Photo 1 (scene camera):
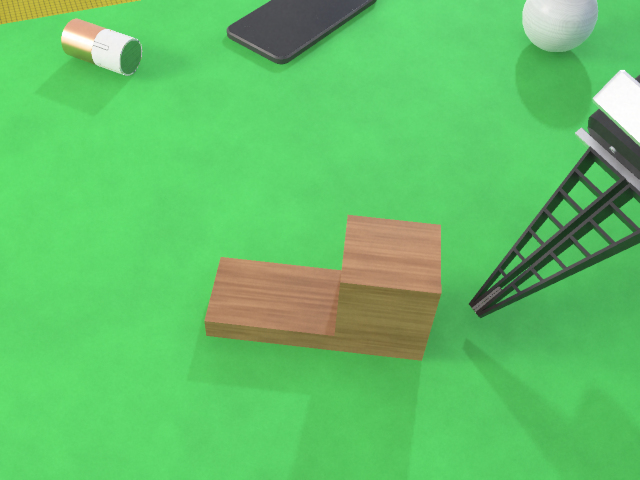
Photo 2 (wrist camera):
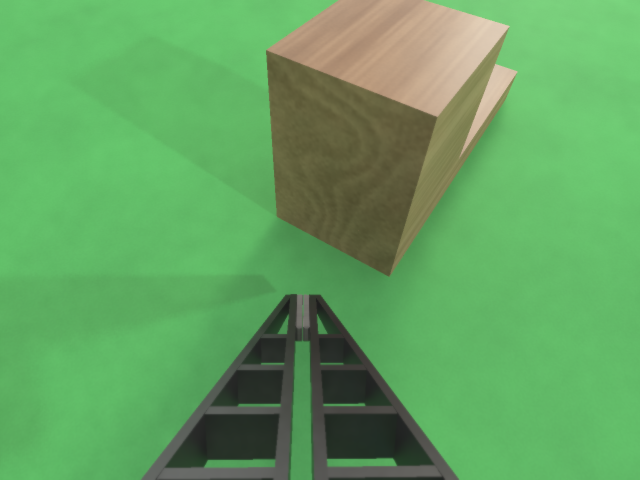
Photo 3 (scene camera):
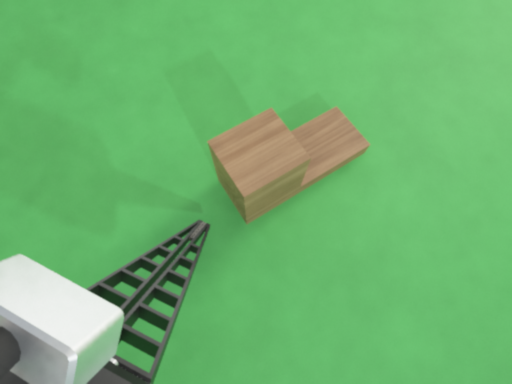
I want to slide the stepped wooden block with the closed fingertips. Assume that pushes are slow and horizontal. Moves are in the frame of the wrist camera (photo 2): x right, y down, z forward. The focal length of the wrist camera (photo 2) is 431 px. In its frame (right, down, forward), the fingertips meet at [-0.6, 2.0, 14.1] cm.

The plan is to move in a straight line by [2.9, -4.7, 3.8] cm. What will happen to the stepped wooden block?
It slides along with almost no turn.

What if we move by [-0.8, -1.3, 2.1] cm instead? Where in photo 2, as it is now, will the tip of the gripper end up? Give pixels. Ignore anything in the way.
[283, 258]
